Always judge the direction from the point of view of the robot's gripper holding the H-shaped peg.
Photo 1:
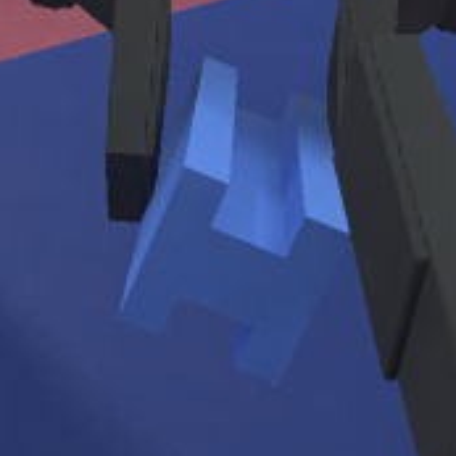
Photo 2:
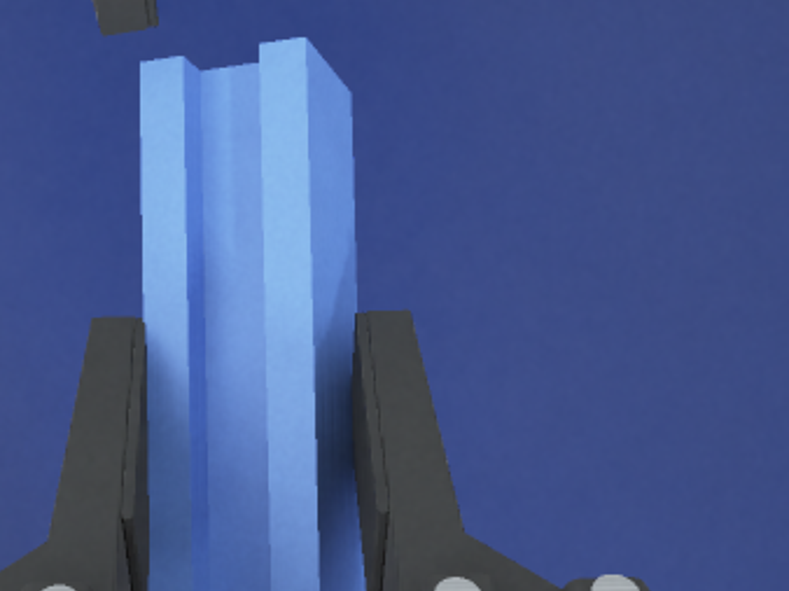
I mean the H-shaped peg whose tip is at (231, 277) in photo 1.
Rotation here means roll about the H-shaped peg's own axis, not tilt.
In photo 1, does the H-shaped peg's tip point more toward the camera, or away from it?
toward

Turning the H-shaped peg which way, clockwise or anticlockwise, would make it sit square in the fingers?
clockwise

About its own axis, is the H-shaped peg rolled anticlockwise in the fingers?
yes
